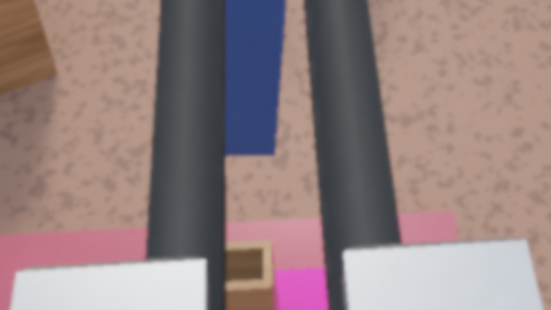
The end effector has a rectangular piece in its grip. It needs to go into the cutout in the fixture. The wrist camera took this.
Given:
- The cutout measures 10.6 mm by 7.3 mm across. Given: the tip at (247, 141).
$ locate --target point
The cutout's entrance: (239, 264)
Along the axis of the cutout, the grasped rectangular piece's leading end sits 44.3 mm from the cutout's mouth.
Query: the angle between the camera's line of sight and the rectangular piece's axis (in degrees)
39

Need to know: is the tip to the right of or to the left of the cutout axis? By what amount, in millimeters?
5.3 mm right

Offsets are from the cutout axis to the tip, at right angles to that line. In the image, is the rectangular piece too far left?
No

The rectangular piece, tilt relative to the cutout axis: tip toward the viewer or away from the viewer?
Toward

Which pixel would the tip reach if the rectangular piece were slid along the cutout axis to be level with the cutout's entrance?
(263, 259)

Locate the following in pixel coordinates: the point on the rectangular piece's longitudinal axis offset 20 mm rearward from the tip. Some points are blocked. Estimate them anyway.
(251, 68)

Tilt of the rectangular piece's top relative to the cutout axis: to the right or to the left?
Right

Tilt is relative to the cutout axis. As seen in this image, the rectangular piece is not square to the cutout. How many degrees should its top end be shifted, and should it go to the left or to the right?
7 degrees, to the left

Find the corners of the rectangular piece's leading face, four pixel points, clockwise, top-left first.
(220, 126), (273, 126), (275, 155), (220, 156)

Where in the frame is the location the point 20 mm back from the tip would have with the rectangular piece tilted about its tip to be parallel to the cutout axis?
(239, 75)

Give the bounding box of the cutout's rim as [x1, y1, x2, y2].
[214, 247, 263, 282]

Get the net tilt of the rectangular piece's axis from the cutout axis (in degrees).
8

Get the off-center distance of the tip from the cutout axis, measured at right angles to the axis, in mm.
5.3
